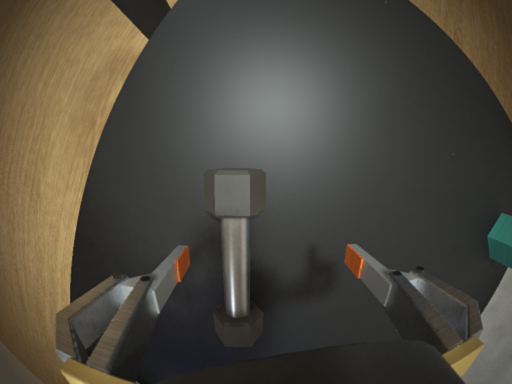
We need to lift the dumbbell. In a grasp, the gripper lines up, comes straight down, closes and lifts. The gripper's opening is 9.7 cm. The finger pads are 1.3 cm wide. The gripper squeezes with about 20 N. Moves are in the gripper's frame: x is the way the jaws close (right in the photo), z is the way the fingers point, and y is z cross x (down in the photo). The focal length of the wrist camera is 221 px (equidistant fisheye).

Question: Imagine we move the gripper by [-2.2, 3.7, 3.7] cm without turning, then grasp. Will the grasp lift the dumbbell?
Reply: No

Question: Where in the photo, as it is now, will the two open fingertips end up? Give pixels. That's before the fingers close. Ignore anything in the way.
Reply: [179, 274] and [296, 276]

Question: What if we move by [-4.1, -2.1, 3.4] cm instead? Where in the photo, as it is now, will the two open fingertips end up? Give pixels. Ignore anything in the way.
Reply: [149, 207] and [277, 209]

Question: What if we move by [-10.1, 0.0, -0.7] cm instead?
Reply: [65, 244] and [179, 259]

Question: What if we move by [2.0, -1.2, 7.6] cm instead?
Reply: [232, 208] and [335, 207]

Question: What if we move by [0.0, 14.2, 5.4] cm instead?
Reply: [217, 345] and [304, 343]
